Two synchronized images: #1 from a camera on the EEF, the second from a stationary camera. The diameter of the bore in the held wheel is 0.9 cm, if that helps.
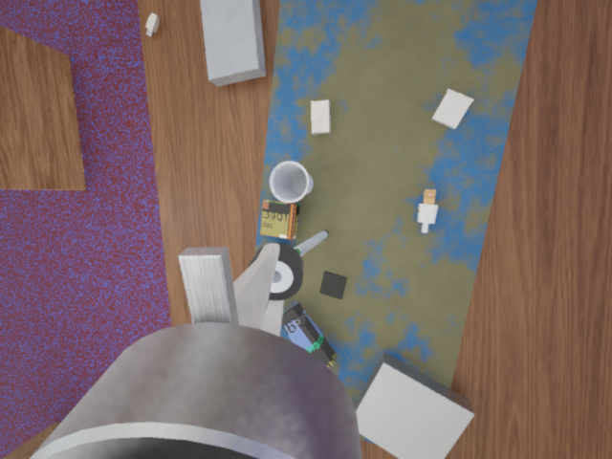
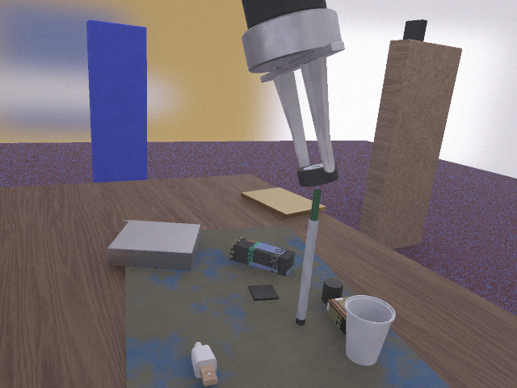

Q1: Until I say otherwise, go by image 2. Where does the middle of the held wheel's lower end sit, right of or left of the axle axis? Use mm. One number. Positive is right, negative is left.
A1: 0
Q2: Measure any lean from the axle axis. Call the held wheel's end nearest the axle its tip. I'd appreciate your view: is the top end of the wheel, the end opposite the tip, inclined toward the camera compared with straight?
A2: No
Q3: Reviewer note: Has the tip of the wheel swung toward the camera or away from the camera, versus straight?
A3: The tip has swung 3° toward the camera.
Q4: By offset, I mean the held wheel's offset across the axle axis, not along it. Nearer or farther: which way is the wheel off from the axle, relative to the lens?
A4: Farther
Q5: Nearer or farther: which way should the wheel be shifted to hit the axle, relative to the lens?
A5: Nearer
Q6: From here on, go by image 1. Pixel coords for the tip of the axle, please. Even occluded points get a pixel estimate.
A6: [284, 260]
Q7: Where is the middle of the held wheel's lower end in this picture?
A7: [277, 266]
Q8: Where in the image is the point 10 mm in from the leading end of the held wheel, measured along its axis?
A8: [275, 273]
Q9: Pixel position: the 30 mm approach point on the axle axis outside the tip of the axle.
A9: [266, 272]
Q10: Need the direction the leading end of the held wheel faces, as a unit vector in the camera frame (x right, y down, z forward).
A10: [0.05, -0.33, 0.94]
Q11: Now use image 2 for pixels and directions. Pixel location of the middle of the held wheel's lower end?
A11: [319, 181]
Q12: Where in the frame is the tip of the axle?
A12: [317, 190]
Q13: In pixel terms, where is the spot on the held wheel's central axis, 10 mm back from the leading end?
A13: [316, 170]
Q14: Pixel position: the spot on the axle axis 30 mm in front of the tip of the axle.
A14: [321, 156]
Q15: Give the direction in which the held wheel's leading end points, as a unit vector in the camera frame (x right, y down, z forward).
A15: [0.22, 0.96, 0.18]
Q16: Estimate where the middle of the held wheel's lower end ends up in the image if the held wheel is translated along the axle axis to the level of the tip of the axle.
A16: [318, 189]
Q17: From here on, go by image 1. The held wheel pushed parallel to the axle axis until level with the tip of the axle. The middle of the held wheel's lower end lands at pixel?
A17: [281, 263]
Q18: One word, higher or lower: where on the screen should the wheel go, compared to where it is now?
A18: higher
